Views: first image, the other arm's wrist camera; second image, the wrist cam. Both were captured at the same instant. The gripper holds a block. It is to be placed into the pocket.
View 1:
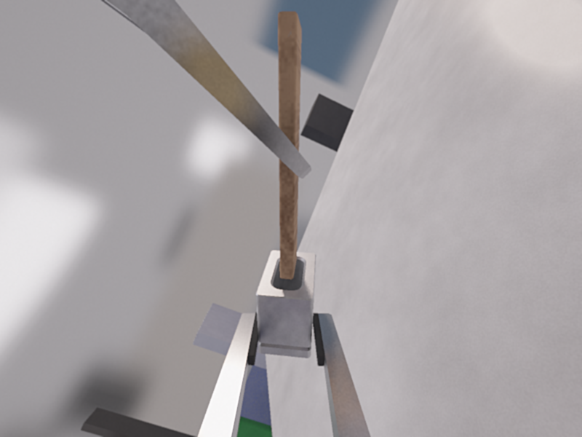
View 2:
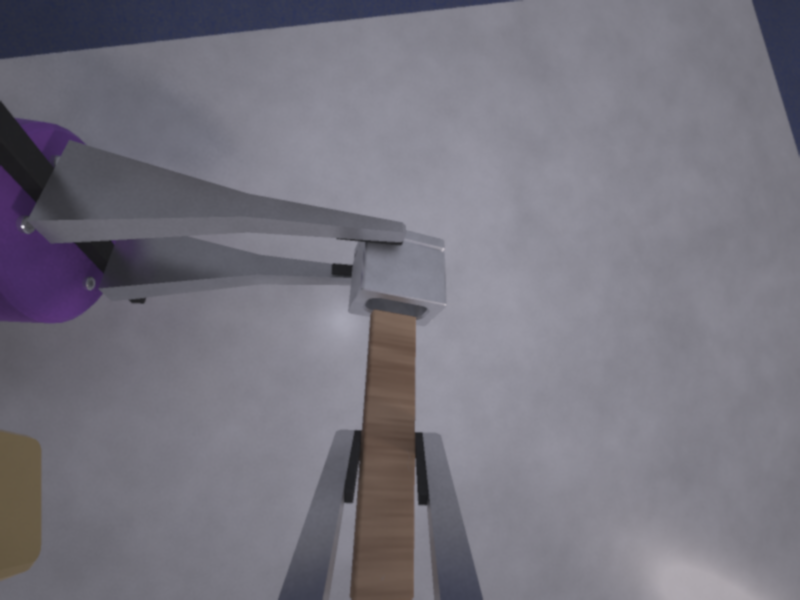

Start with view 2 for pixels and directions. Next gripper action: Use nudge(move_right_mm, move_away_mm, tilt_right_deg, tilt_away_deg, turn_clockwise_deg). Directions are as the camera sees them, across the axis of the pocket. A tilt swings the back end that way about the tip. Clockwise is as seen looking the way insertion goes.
nudge(1.0, 0.4, 0, 0, 0)
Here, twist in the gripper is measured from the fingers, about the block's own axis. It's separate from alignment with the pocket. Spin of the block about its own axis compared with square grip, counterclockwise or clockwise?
Clockwise
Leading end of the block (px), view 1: [288, 267]
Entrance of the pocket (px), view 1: [289, 271]
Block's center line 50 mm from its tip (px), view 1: [289, 140]
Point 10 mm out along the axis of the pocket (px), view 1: [289, 250]
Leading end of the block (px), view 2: [393, 315]
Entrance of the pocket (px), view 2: [396, 309]
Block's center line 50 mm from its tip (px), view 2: [387, 462]
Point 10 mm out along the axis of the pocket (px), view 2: [395, 334]
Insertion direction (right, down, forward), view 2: [0.03, -0.88, 0.47]
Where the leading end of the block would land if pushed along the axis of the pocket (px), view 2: [393, 309]
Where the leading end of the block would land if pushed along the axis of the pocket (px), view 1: [288, 272]
